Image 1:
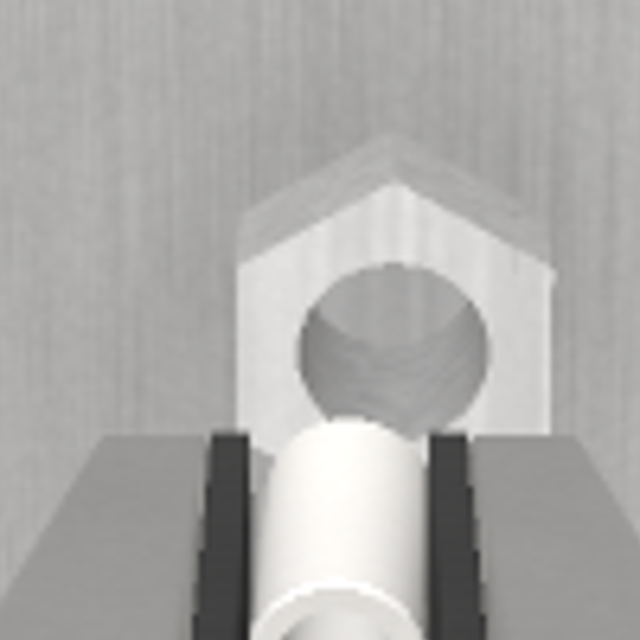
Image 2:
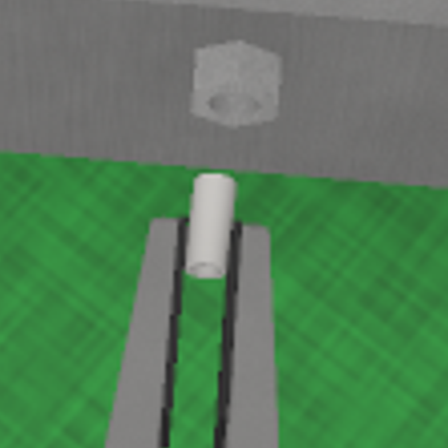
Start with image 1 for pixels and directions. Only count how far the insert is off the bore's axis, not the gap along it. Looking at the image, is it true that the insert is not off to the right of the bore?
Yes
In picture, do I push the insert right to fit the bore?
Yes
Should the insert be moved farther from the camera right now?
No
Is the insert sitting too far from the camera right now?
Yes
